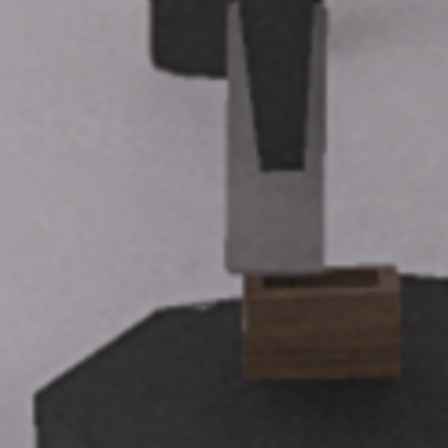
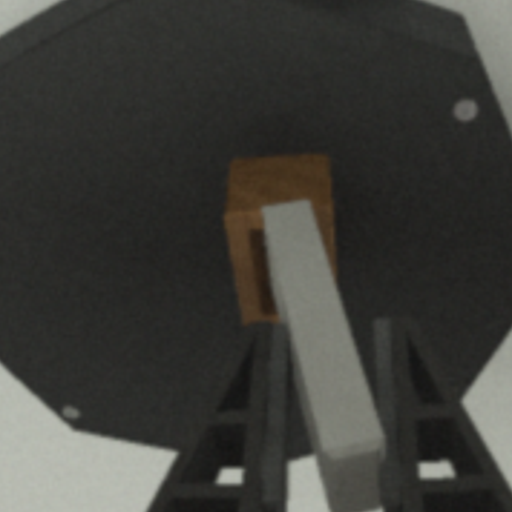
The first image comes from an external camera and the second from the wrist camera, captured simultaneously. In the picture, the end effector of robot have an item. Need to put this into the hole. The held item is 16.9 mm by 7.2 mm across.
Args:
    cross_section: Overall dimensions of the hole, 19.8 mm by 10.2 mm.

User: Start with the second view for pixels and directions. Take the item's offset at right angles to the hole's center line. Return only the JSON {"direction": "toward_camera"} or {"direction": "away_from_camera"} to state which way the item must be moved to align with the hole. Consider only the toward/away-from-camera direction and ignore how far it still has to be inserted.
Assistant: {"direction": "away_from_camera"}
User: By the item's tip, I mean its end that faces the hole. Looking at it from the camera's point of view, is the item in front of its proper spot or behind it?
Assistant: front
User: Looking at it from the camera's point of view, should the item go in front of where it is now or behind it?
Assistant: behind
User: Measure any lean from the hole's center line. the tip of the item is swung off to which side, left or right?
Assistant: left
